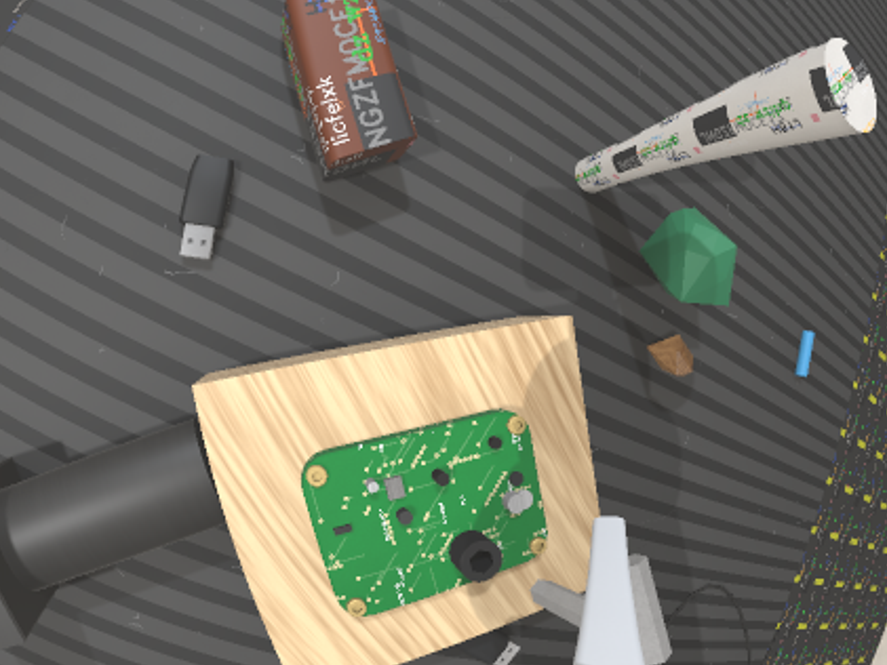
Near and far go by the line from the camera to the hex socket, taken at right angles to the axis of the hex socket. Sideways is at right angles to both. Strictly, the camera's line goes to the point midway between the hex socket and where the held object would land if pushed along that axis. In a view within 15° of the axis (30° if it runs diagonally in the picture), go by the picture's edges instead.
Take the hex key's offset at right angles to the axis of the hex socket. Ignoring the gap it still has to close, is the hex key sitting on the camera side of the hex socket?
No
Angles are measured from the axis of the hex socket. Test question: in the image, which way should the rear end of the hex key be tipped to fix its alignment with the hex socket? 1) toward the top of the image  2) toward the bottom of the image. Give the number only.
2
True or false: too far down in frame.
False
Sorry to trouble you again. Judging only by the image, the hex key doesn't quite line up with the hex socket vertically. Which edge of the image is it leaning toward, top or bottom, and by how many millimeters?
Top, 5.4 mm
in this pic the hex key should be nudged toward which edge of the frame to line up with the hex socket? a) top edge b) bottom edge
b
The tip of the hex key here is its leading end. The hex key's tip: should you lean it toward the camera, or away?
toward
